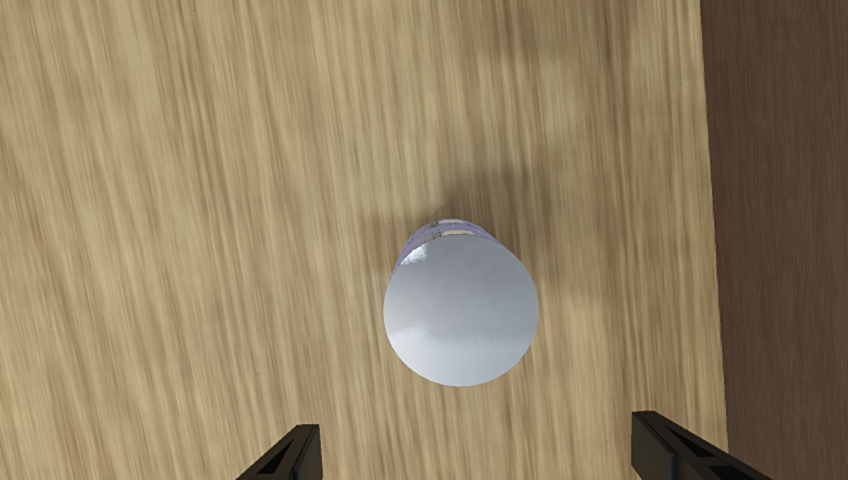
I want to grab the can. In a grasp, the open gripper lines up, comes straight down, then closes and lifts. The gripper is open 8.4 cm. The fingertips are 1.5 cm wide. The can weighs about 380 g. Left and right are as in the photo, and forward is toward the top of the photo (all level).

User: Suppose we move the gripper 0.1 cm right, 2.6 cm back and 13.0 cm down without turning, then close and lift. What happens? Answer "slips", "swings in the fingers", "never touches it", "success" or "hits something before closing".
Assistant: slips

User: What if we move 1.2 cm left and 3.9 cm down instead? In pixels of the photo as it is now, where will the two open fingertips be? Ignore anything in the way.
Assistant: (311, 389) and (550, 379)

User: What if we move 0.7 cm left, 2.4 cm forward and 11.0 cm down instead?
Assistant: (354, 281) and (525, 274)

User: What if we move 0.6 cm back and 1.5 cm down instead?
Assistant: (333, 440) and (609, 429)

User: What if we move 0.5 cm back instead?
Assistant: (322, 467) and (629, 455)

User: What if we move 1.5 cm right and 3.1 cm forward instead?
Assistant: (376, 341) and (695, 328)

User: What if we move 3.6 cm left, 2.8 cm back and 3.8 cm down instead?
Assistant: (245, 466) and (480, 457)
